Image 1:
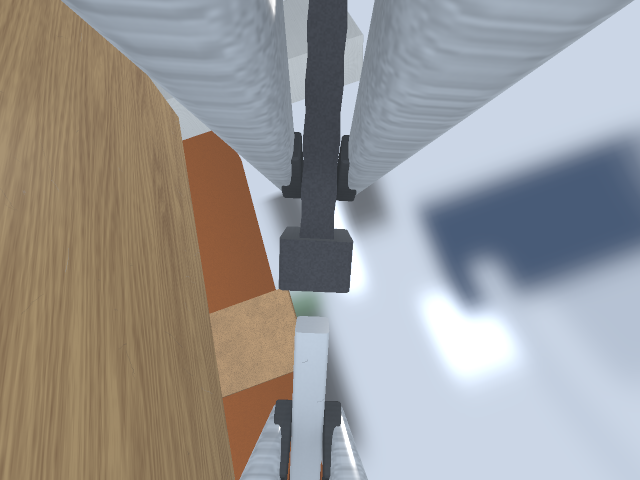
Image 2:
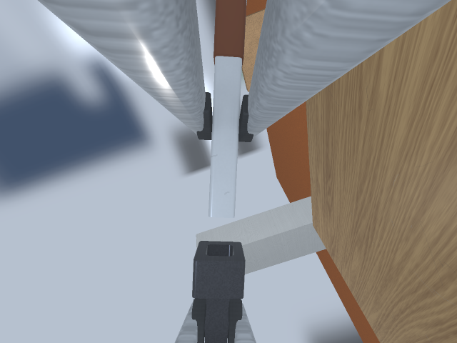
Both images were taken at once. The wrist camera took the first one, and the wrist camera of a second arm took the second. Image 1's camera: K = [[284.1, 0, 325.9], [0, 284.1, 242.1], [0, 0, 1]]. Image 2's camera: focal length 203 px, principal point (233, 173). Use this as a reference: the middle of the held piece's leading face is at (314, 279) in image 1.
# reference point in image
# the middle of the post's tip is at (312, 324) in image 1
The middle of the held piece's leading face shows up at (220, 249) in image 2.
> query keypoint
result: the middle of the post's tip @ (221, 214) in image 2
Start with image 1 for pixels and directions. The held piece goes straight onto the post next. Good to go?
Yes. It's lined up and straight, so guide it straight on.

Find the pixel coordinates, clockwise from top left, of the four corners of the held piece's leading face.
(286, 268), (344, 270), (349, 293), (277, 290)

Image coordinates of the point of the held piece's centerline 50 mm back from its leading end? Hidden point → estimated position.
(323, 99)

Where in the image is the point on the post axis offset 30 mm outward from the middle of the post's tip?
(317, 230)

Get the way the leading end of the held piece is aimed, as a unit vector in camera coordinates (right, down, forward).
[-0.06, 0.97, 0.22]

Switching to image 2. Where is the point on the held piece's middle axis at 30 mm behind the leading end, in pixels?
(216, 320)

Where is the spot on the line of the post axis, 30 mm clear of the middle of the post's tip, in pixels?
(218, 285)

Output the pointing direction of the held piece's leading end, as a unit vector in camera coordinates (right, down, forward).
[0.05, -1.00, -0.04]

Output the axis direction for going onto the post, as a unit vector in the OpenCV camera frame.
[0.05, -1.00, -0.04]

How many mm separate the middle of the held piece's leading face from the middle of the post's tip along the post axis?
14.8 mm

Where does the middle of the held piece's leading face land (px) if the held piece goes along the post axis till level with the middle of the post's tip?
(221, 214)

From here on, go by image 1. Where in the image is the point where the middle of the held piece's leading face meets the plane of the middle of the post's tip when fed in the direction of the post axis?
(312, 324)
